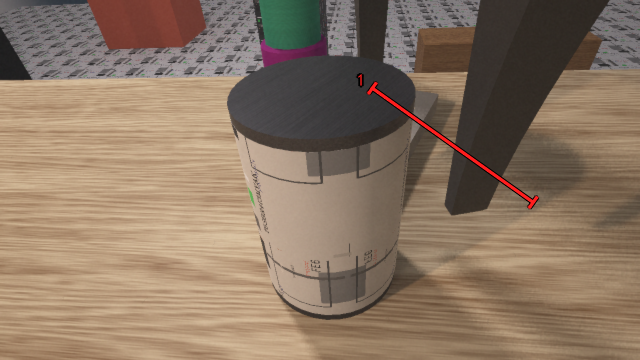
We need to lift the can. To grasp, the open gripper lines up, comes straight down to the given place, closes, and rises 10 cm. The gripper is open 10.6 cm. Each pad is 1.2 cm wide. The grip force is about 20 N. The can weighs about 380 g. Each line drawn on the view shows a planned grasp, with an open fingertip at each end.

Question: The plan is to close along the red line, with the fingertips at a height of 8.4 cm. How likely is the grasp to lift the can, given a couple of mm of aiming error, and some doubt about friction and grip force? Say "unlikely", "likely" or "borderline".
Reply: unlikely

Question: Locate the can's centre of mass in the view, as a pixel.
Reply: (327, 192)
